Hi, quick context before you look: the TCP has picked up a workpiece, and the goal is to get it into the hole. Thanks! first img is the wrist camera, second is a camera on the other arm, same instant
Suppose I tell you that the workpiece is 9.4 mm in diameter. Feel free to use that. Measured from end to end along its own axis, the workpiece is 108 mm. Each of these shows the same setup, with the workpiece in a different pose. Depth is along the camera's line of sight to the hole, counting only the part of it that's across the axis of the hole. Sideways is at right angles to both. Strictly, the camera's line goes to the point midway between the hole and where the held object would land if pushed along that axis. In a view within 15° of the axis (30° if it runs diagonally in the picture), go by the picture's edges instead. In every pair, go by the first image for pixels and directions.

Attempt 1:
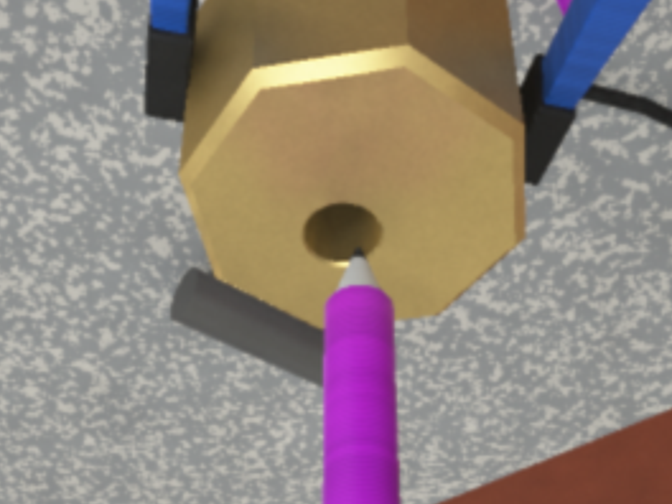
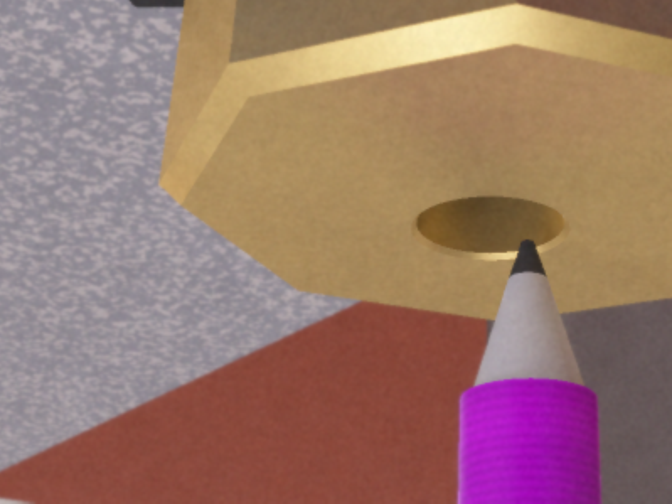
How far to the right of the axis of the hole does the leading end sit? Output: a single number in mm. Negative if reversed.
2.2

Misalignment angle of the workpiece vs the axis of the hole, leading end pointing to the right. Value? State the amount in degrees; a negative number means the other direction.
0

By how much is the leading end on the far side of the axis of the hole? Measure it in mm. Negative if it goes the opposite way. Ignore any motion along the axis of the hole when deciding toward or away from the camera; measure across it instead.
2.5

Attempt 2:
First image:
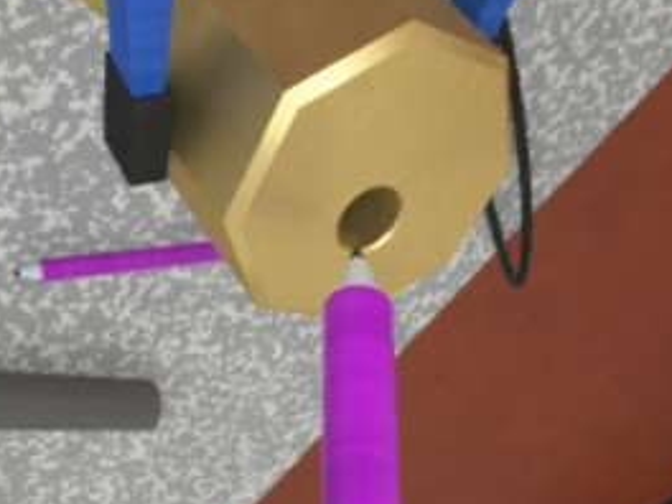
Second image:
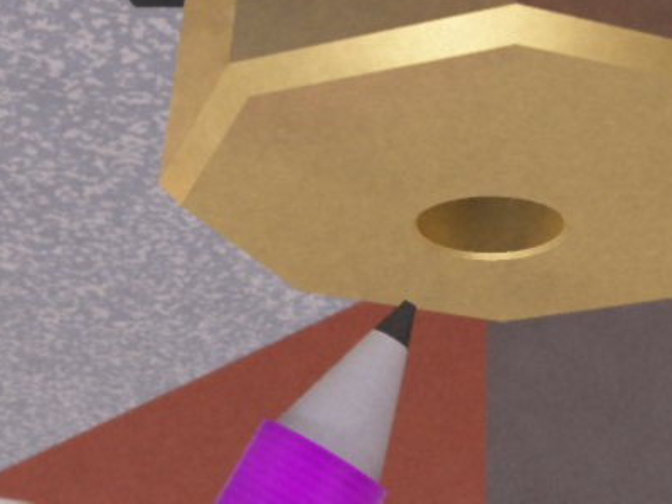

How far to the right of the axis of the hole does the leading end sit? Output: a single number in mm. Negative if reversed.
-4.0

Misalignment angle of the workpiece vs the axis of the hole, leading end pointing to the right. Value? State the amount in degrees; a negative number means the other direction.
25

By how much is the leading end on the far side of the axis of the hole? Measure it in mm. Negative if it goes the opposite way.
-3.8

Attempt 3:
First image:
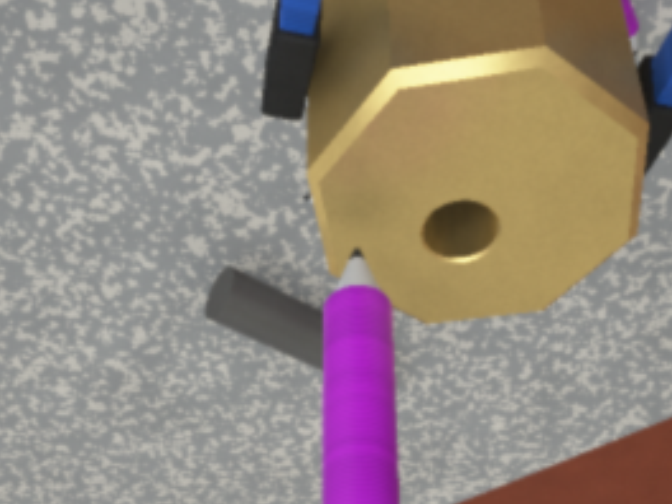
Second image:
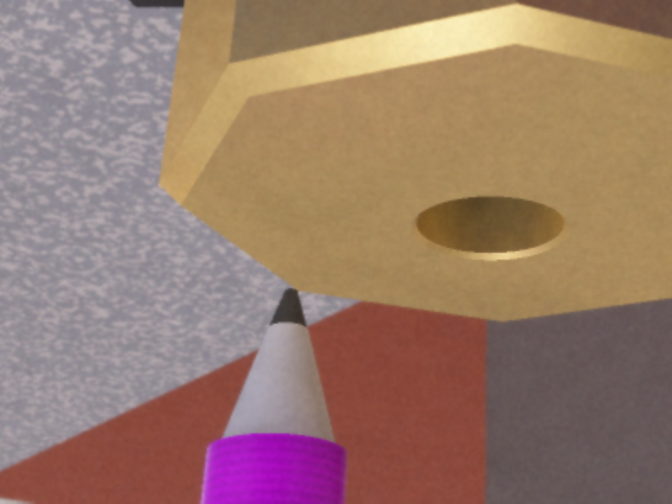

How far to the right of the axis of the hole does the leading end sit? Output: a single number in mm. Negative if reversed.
-14.7

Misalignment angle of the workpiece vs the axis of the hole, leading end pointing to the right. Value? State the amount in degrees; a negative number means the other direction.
0

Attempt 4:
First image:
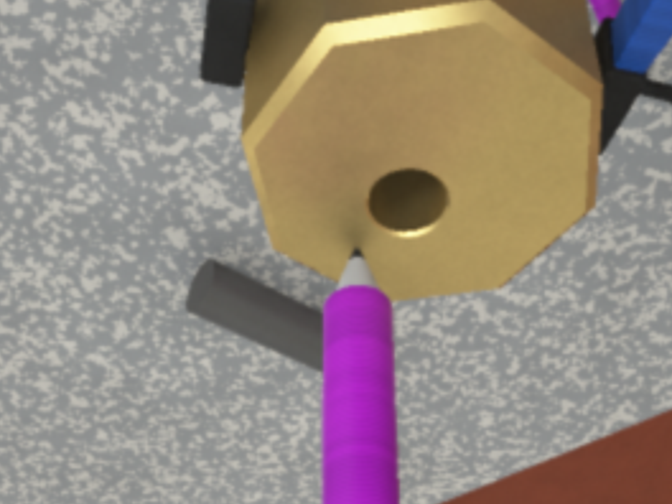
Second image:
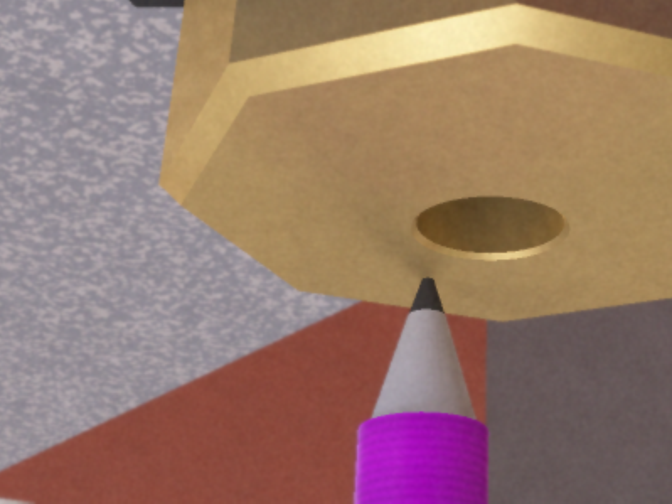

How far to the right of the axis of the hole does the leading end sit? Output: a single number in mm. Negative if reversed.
-7.1

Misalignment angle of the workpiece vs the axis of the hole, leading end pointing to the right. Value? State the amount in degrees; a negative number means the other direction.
0

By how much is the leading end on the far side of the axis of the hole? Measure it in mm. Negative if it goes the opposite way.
7.6

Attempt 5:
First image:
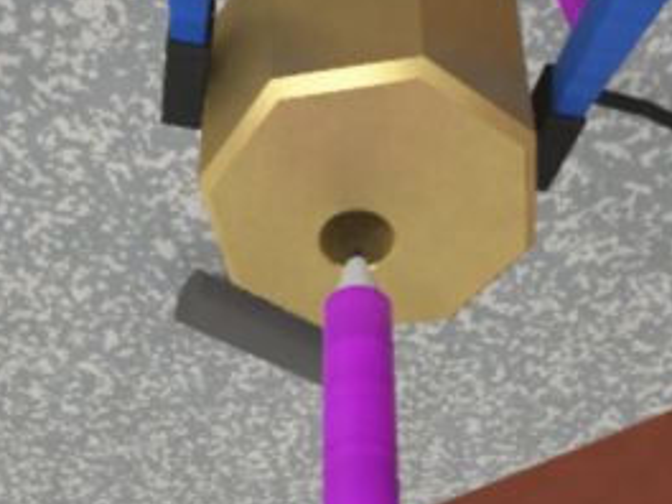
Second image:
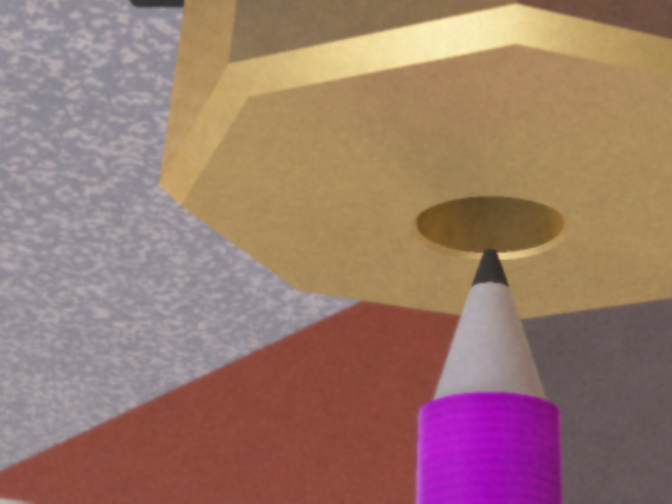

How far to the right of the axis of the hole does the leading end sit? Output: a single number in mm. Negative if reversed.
0.0

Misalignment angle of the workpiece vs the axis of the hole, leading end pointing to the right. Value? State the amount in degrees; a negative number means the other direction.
0

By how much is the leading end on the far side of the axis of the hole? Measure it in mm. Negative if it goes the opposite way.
0.0
